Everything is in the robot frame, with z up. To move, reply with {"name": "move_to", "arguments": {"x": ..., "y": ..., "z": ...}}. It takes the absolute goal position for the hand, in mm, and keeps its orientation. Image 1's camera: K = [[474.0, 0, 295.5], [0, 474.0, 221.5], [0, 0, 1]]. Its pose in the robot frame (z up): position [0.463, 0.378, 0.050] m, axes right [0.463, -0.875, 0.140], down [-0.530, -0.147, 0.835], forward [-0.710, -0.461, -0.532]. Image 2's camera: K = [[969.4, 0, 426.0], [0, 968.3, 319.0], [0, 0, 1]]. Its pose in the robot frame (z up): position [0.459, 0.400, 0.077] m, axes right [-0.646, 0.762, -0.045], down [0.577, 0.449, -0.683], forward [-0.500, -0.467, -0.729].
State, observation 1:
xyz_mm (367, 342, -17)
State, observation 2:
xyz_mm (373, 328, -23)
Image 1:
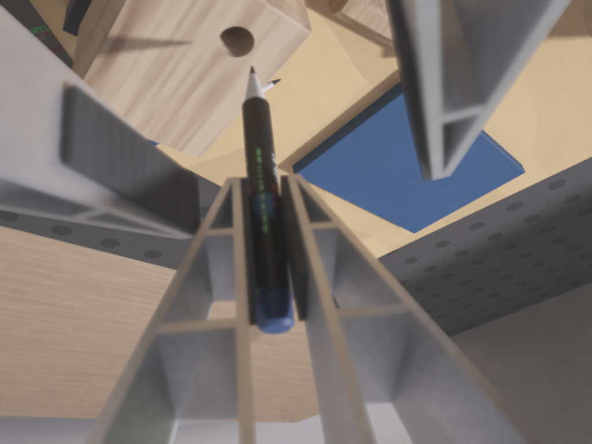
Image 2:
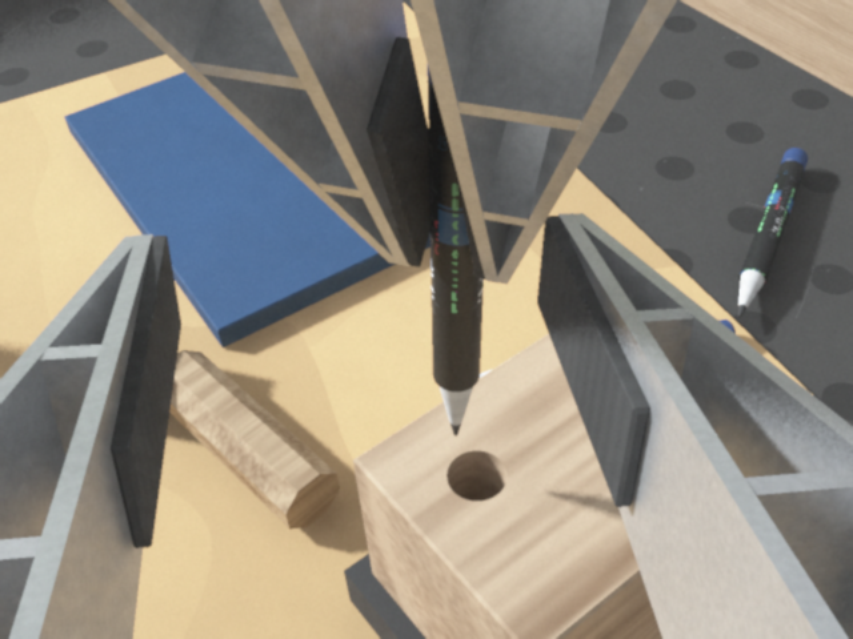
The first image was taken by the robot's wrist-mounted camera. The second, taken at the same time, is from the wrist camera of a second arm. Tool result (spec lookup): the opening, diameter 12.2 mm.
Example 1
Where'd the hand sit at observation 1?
(367, 342, -17)

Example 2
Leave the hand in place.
{"name": "move_to", "arguments": {"x": 373, "y": 328, "z": -23}}
